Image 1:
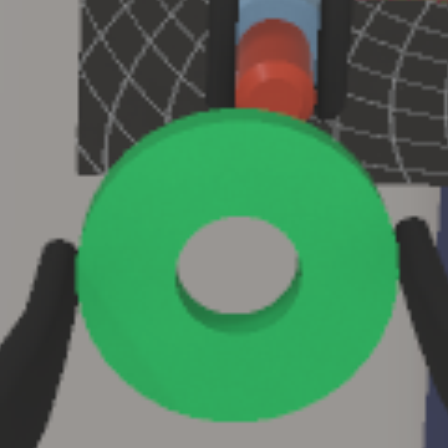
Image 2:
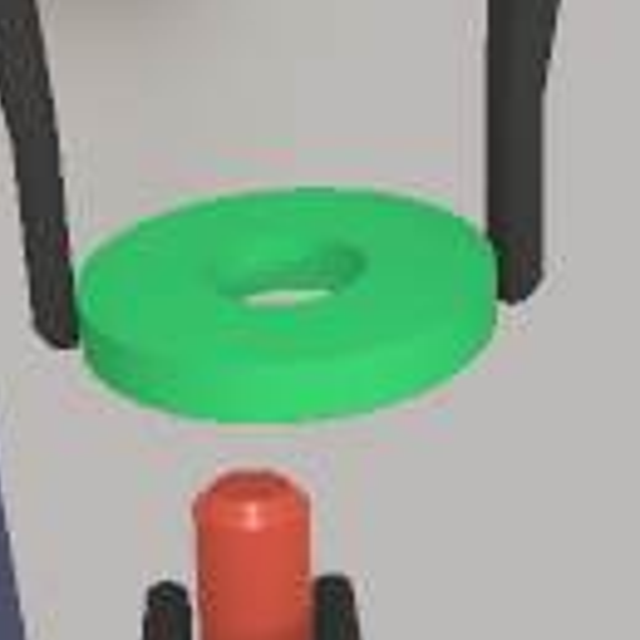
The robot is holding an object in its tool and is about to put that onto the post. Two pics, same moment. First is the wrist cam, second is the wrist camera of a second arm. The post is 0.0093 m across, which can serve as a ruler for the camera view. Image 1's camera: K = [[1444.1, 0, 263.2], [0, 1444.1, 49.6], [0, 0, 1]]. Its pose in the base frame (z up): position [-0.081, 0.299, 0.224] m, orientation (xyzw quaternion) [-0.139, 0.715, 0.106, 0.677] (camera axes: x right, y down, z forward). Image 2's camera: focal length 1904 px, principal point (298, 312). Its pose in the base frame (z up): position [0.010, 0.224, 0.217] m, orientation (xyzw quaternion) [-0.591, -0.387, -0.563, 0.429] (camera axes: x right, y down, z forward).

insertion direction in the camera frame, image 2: [0.03, 0.94, 0.33]
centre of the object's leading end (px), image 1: (236, 257)
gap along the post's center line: 0.76 cm

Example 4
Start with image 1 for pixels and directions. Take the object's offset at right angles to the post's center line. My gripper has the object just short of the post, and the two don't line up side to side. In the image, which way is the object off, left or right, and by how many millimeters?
Left, 4.4 mm
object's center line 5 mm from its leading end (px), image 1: (238, 274)

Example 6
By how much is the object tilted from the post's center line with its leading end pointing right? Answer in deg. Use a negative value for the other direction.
-3

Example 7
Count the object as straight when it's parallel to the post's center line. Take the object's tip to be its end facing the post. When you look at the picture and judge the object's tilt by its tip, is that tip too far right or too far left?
The tip is too far left.

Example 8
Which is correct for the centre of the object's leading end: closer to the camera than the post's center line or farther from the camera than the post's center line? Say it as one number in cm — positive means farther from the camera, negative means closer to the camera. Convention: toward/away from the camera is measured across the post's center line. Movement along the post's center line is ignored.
1.58
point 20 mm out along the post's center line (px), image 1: (277, 177)
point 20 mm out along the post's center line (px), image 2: (241, 243)
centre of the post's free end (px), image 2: (250, 485)
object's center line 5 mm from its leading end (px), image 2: (284, 271)
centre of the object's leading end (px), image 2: (288, 324)
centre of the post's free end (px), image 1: (275, 103)
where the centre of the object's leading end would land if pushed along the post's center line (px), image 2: (291, 407)
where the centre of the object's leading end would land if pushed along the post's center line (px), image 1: (237, 226)

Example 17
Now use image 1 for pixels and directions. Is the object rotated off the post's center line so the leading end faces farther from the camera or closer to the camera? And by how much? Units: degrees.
farther, 6 deg
